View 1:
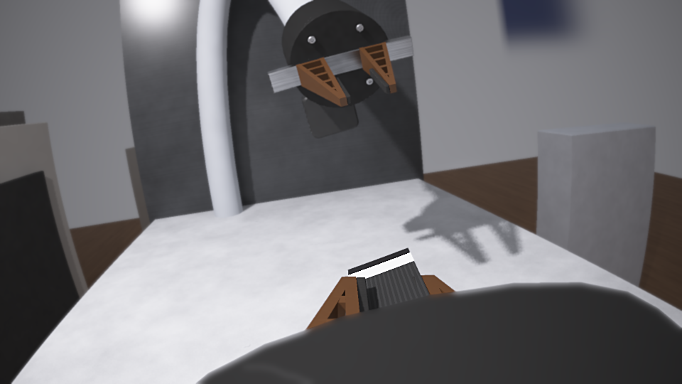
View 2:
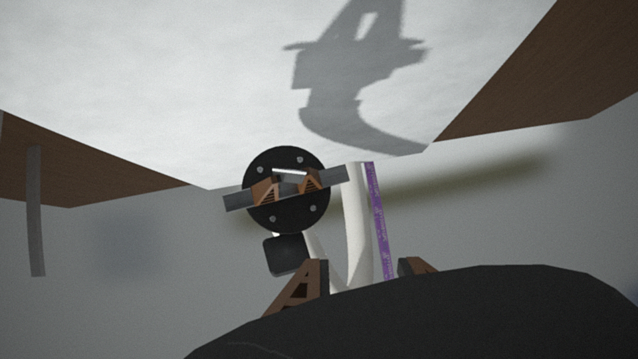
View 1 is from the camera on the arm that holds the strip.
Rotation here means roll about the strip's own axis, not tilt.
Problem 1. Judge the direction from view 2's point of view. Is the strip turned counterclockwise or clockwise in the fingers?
Clockwise

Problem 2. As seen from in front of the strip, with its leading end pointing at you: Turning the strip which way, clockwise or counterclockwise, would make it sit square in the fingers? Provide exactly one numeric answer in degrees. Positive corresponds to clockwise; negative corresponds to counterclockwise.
-21

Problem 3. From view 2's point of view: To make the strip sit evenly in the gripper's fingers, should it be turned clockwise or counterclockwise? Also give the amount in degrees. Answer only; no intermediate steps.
21 degrees counterclockwise

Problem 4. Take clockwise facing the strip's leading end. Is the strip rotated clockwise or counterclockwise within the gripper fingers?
Clockwise

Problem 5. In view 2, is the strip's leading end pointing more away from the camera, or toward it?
Toward
